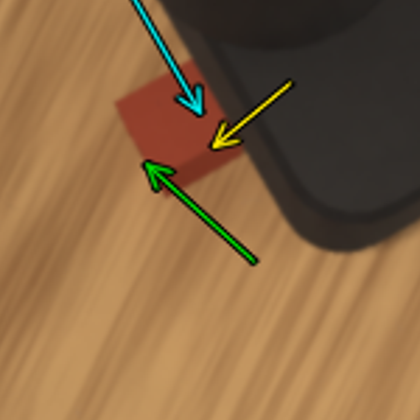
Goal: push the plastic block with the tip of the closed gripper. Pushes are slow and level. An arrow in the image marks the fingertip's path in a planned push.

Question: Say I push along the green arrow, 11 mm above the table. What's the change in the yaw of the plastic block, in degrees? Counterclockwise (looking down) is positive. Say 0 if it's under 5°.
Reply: -34
